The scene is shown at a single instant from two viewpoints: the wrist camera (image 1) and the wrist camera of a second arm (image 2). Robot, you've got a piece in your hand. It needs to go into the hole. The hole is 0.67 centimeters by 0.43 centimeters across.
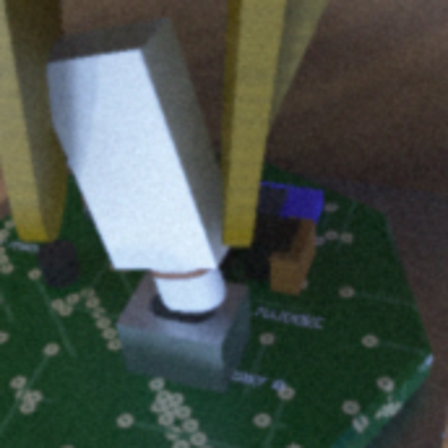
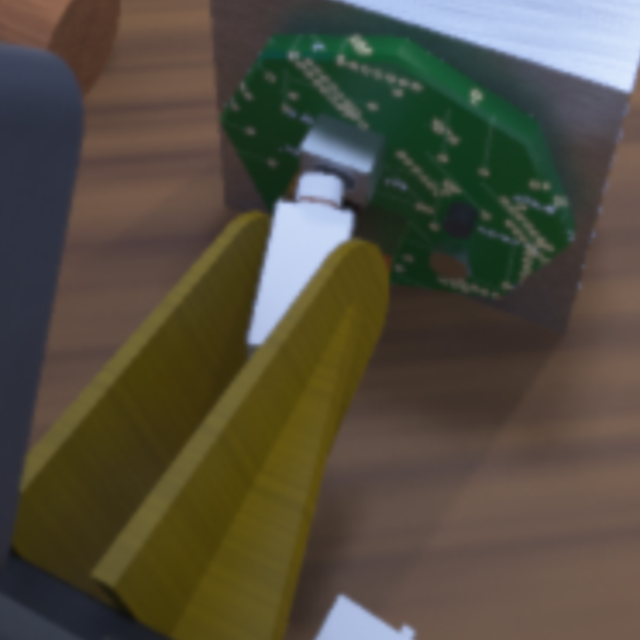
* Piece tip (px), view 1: [195, 297]
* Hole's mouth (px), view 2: [333, 177]
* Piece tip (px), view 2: [321, 181]
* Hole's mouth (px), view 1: [182, 304]
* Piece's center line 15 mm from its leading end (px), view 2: [304, 275]
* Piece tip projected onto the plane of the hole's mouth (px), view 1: [196, 306]
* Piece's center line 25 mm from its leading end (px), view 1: [106, 63]
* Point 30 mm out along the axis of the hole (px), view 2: [244, 357]
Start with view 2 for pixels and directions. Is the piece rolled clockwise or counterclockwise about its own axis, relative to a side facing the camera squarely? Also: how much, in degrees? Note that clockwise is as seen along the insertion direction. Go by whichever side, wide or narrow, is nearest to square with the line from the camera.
Hard to tell from this view: somewhere between 17 degrees clockwise and 17 degrees counterclockwise. A closer look or another angle would help.
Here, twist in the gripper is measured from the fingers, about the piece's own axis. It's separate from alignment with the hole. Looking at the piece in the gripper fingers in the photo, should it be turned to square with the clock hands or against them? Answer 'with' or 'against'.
against
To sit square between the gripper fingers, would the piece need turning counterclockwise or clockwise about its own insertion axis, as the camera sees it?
Counterclockwise
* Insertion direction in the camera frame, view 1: [0.10, 0.74, 0.66]
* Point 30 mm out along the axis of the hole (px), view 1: [143, 24]
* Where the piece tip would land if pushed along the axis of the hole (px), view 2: [325, 175]
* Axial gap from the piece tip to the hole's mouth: 1 mm
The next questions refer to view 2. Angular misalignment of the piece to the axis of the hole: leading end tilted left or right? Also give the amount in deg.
Left, 14 degrees
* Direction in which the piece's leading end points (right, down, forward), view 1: [0.30, 0.80, 0.53]
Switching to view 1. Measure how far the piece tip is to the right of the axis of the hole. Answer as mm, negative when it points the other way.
+1
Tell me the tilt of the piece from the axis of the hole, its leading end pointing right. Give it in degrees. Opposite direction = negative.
+11
